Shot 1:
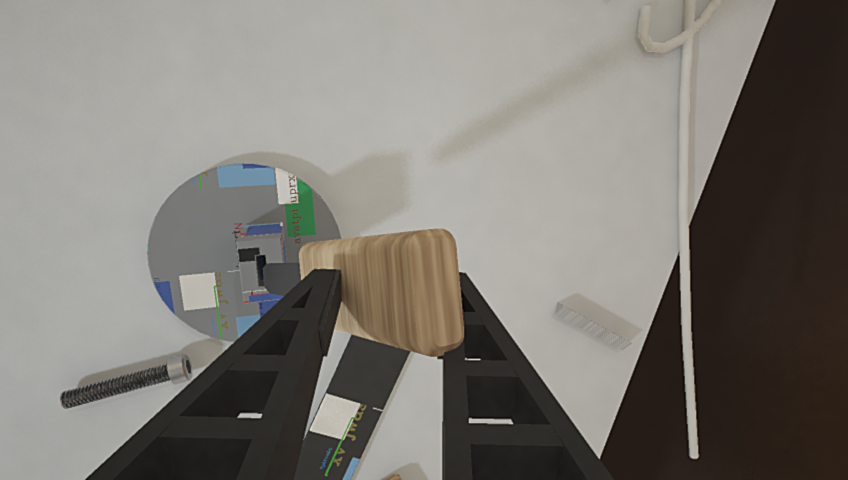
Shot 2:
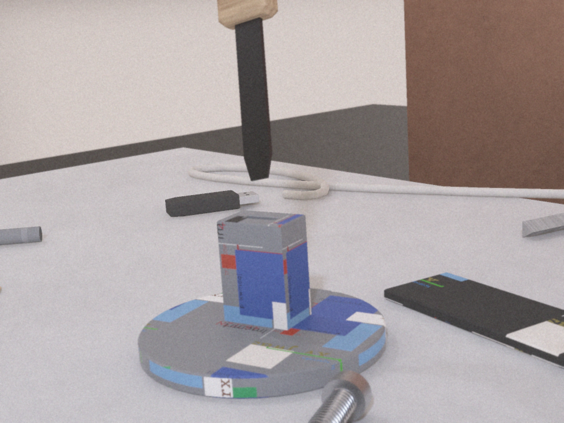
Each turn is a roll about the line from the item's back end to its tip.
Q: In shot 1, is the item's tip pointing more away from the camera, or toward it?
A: Away

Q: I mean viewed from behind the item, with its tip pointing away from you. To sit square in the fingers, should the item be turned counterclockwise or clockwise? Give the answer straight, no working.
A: Clockwise

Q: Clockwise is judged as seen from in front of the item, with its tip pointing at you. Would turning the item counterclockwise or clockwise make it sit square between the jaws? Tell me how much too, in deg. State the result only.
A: Counterclockwise, 8 deg

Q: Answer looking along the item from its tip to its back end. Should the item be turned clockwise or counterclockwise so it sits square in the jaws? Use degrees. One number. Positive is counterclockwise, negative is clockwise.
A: 8

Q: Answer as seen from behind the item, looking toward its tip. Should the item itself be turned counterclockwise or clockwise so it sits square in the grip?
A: Clockwise
